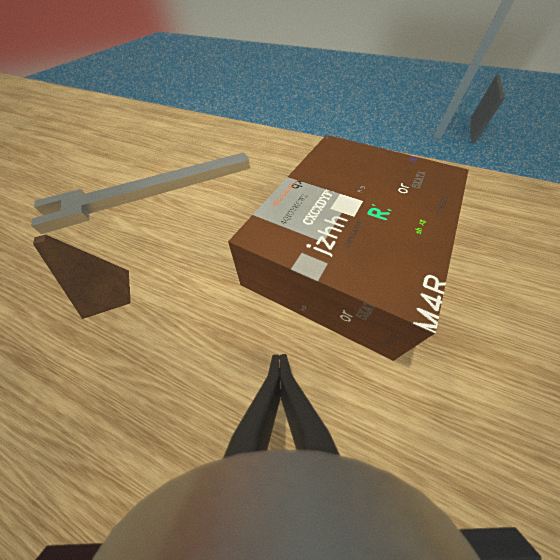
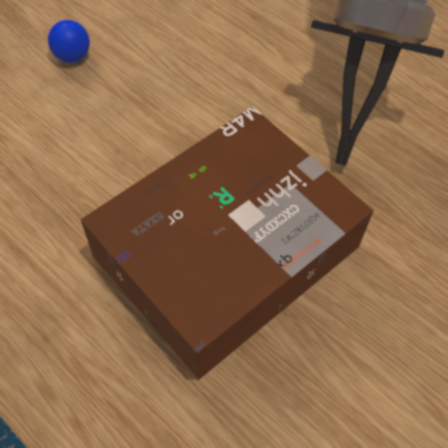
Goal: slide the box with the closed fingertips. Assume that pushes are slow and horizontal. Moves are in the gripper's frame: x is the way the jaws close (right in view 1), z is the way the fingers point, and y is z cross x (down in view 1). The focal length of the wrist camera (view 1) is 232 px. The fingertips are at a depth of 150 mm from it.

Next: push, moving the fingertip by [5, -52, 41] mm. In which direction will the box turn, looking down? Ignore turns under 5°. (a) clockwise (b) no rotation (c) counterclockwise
a
